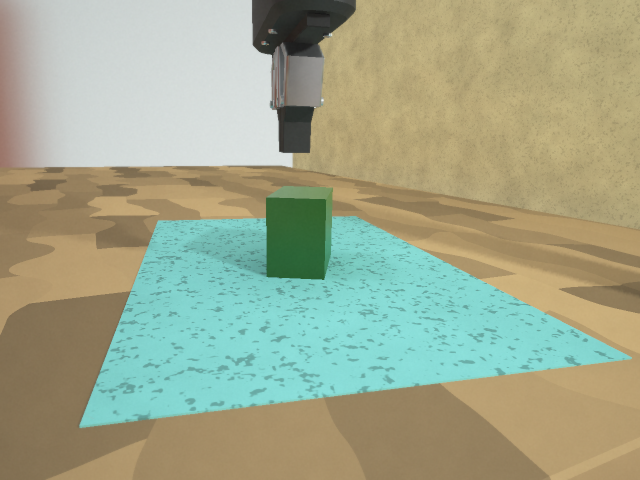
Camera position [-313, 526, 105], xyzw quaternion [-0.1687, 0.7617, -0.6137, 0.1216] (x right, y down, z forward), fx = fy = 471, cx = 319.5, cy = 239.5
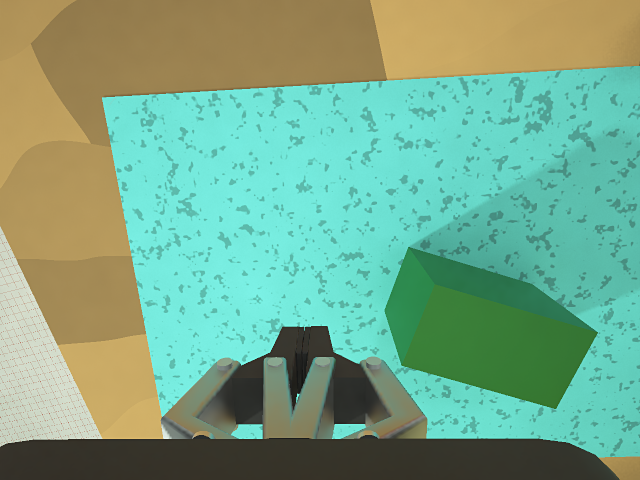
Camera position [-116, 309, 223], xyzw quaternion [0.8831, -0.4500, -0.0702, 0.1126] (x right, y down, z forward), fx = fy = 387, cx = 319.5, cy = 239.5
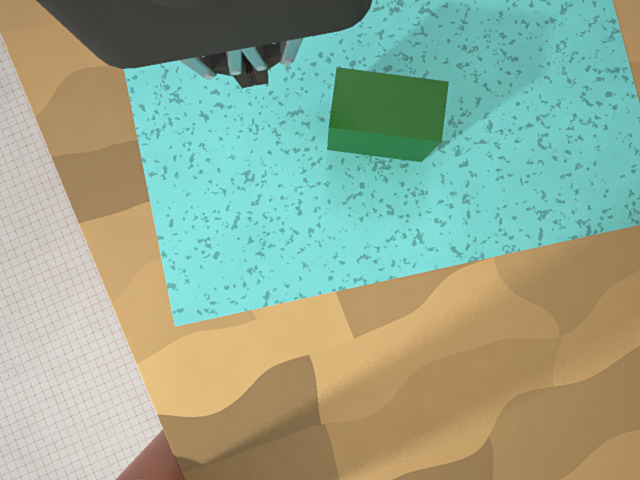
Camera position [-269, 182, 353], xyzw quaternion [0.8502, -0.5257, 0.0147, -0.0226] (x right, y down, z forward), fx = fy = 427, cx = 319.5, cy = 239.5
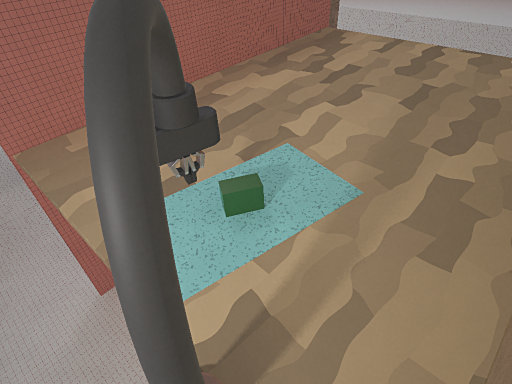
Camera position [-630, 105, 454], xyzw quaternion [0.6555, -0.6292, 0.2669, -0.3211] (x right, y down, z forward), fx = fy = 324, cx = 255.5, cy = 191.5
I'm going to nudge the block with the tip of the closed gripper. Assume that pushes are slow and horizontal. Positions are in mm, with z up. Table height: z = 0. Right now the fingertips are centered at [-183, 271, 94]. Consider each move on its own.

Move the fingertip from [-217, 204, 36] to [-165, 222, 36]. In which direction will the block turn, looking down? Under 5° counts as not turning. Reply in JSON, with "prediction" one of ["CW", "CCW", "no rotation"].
{"prediction": "CW"}

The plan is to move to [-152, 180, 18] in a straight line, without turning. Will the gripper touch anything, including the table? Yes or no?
Yes

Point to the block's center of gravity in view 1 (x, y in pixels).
[302, 228]
